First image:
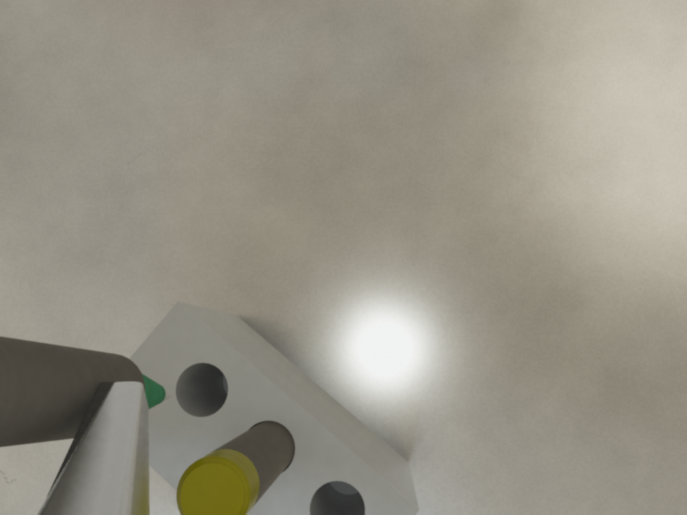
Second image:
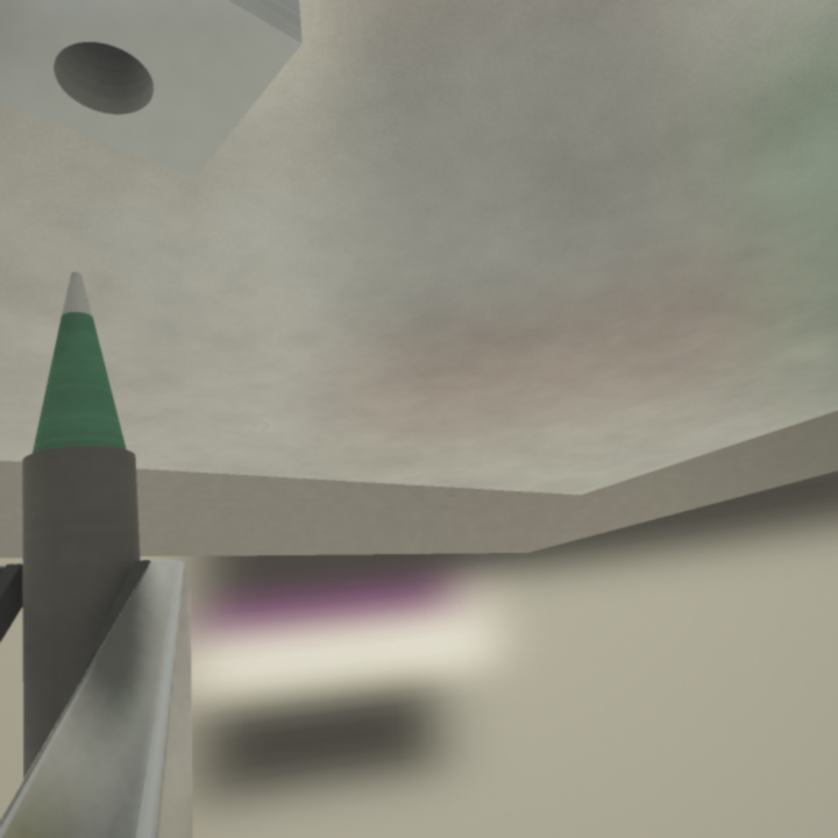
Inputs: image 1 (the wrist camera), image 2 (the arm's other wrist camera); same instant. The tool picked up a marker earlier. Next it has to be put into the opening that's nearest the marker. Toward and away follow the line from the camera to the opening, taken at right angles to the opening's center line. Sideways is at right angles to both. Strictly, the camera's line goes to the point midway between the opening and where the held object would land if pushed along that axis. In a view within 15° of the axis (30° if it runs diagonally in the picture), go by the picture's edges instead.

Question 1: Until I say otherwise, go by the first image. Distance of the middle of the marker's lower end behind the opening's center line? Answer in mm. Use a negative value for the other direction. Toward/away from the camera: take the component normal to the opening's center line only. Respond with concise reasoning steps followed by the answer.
The first image: leading end at (168, 394), opening at (201, 389)
The second image: leading end at (76, 274), opening at (105, 80)
Let g be the gap along the axis, d the offset away from the first image's camera, and s the offset downward in the first image
s ≈ -0.5 mm
In the first image it looks 6.2 mm out along the axis: 0.3 g + 0.96 d = 6.2
In the second image it looks 23.7 mm out along the axis: 0.72 g - 0.4 d - 0.57 s = 23.7
Solving: g = 30.8 mm, d = -3.2 mm
So: -3.2
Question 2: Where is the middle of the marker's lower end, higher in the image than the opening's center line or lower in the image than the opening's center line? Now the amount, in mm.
0.5 mm higher
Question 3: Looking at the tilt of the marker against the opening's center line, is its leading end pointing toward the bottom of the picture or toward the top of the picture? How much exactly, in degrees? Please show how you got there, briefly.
Leading end at (168, 394)
30 mm back along its center line: (89, 393)
If it were straight, that would be at (95, 410)
The difference has a component of 17.8 px toward the top of the picture
At about 6.96 px/mm, that's 17.8 / 6.96 = 2.6 mm
Its back end leans asin(2.6 / 30) = 5° that way, so its leading end points toward the bottom of the picture
So: 5° down
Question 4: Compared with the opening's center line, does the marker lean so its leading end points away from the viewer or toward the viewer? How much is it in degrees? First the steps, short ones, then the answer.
If it were straight, the marker would be seen about 20° from end-on
It's seen about 22° from end-on
Its back end leans 22 - 20 = 2° away from the viewer, so its leading end points toward the viewer
So: 2° toward
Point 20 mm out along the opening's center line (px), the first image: (173, 396)
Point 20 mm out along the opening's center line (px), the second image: (99, 197)
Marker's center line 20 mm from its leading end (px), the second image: (79, 422)
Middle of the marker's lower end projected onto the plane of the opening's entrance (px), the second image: (87, 87)
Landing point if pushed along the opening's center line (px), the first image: (213, 385)
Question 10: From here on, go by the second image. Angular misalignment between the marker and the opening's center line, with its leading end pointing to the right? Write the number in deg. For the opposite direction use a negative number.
-4
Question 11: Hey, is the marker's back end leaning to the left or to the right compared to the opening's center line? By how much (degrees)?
4° right
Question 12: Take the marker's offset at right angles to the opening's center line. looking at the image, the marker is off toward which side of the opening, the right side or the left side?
the left side
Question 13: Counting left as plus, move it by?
-2.2 mm
